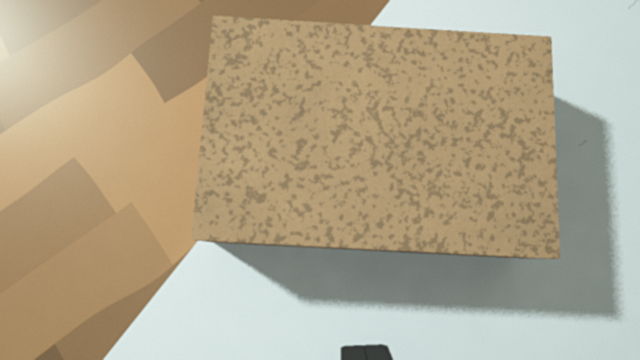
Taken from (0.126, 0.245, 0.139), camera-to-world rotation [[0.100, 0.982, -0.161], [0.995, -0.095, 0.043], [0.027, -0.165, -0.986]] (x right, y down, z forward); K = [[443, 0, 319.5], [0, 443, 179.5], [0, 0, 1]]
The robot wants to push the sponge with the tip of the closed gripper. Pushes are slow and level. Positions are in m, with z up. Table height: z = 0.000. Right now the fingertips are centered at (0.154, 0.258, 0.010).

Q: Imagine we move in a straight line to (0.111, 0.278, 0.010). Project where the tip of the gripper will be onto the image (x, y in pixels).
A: (413, 190)

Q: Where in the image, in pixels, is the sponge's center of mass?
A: (373, 145)

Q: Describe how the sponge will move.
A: It slides, and turns counterclockwise by about 15° (seen from above).
